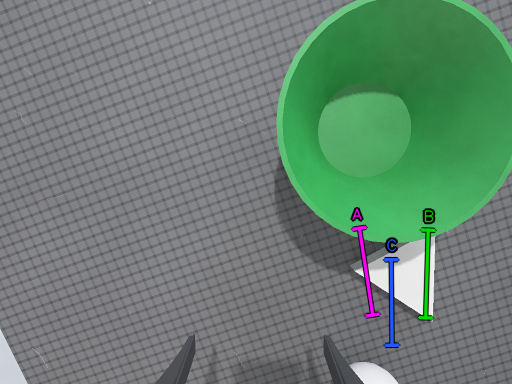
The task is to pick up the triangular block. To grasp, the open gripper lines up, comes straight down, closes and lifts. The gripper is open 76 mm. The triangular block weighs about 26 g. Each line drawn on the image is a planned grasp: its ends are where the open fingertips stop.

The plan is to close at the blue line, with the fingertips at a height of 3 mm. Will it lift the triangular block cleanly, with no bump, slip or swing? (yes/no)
no

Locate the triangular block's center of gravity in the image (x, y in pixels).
(403, 271)
